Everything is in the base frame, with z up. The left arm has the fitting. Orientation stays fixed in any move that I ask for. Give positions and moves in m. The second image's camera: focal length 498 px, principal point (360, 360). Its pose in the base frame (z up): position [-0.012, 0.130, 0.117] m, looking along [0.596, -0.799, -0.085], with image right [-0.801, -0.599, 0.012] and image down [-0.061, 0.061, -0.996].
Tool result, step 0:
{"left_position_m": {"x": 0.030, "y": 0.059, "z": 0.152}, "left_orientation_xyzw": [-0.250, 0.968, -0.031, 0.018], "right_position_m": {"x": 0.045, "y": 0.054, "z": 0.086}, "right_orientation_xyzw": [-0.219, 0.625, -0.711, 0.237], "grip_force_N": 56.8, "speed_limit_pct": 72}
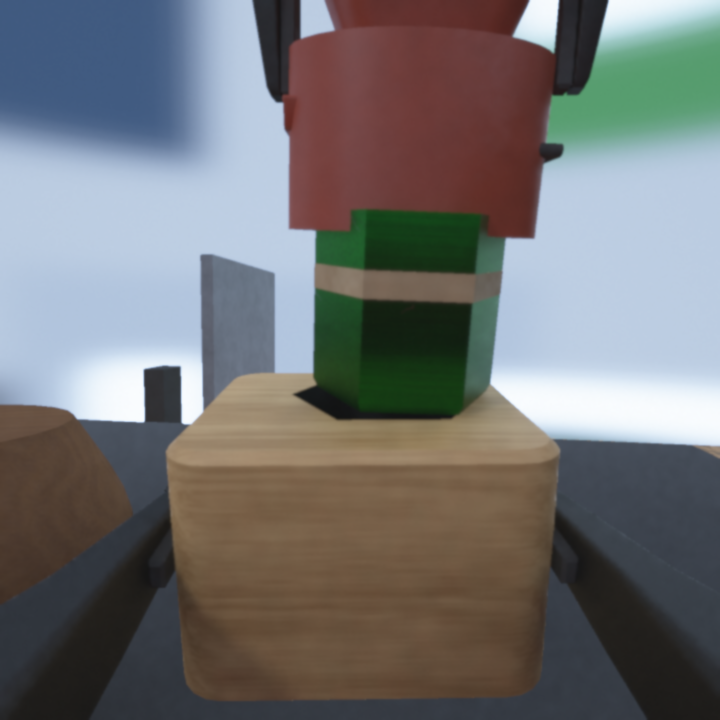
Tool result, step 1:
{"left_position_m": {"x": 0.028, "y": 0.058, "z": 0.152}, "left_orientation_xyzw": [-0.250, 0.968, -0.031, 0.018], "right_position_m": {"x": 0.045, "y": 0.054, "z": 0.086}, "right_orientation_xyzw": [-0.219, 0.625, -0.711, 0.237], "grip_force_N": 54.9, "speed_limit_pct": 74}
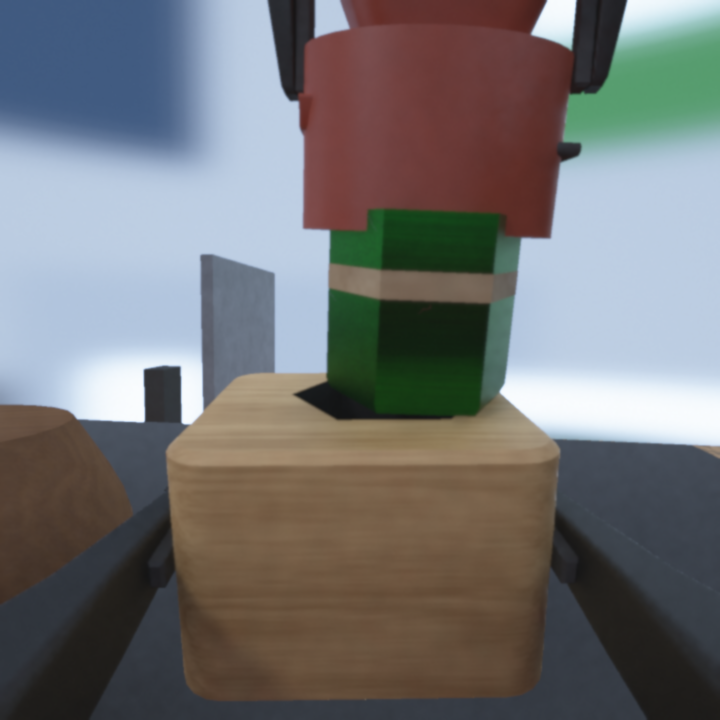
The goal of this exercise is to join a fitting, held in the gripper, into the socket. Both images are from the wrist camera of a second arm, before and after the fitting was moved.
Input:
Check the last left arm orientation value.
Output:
[-0.250, 0.968, -0.031, 0.018]
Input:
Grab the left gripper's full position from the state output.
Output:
{"x": 0.028, "y": 0.058, "z": 0.152}
